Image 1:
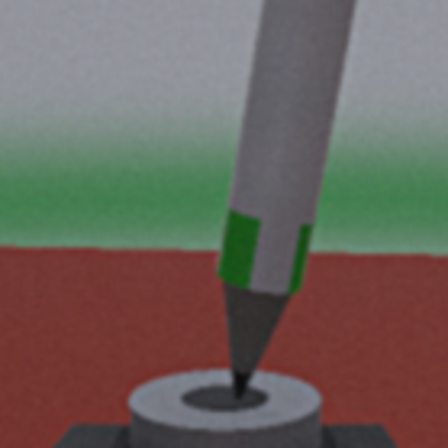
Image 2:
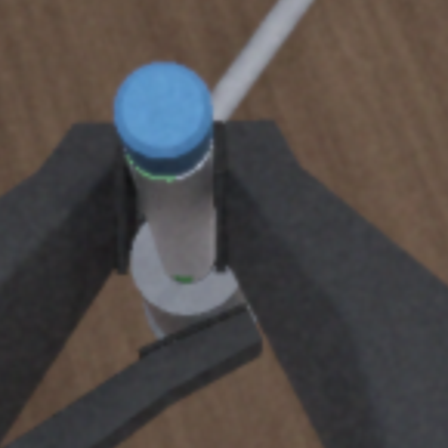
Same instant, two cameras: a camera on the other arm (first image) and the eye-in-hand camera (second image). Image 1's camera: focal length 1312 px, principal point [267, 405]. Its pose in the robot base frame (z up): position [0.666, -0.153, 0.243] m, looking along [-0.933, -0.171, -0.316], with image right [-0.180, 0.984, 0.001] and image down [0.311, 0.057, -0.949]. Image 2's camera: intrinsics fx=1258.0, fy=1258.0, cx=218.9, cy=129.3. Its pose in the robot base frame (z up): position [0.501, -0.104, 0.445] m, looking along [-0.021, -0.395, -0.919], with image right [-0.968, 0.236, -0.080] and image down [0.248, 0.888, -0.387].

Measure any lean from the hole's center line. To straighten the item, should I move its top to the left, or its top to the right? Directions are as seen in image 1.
Top to the left

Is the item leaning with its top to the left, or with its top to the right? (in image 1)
Top to the right

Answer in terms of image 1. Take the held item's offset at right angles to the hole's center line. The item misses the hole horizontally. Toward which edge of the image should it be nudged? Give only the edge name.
left

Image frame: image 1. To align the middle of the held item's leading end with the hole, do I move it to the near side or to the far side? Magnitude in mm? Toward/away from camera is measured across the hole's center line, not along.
far side, 1 mm

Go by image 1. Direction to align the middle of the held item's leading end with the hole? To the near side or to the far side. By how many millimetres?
far side, 1 mm

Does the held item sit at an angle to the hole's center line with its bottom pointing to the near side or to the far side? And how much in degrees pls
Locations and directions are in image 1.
near side, 0.1°
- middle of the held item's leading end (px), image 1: [237, 397]
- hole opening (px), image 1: [225, 397]
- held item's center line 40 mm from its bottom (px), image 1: [294, 81]
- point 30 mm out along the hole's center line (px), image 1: [222, 162]
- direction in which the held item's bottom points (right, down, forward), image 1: [-0.18, 0.94, 0.30]
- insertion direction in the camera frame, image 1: [0.00, 0.95, 0.31]
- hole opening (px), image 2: [188, 257]
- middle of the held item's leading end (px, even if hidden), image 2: [188, 265]
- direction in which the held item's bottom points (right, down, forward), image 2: [0.00, 0.24, 0.97]
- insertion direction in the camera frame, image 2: [0.08, 0.39, 0.92]
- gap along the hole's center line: 0 mm
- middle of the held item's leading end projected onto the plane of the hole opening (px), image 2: [189, 265]
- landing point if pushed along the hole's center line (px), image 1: [237, 399]
